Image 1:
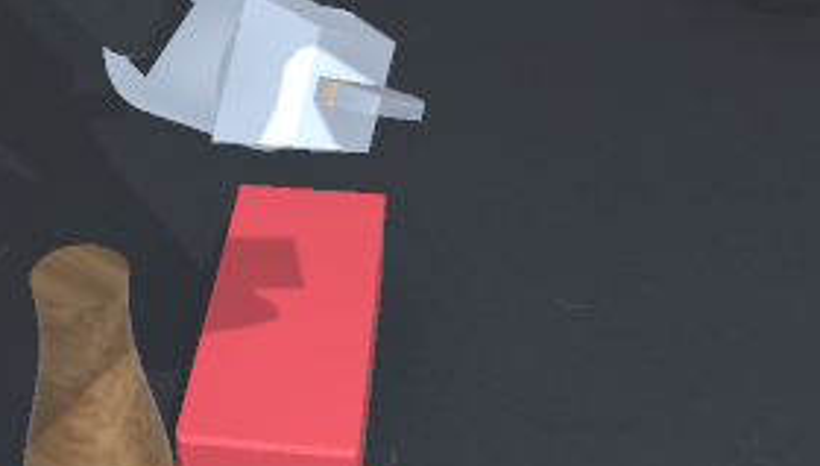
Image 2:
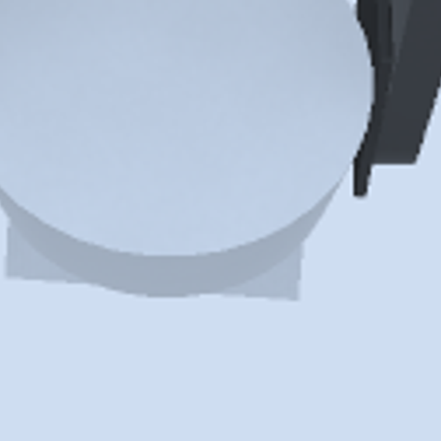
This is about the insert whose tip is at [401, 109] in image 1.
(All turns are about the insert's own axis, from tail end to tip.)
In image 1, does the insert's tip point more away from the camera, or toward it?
Toward
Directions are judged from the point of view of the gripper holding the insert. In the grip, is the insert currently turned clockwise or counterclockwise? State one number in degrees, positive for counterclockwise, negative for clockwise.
-4
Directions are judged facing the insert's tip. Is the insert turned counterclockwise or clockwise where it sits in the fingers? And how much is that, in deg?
4 deg counterclockwise
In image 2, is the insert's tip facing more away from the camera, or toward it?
Away
